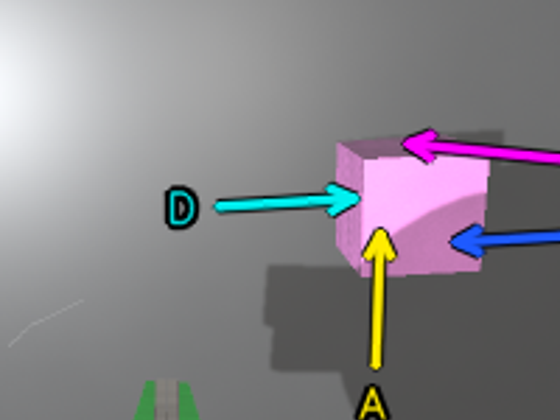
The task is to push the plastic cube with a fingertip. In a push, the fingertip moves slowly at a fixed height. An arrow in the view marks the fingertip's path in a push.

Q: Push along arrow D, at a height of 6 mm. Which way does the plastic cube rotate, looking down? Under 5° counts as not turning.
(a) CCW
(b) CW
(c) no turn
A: c

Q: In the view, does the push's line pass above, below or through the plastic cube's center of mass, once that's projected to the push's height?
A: Through it

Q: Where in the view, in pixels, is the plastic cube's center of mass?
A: (405, 203)
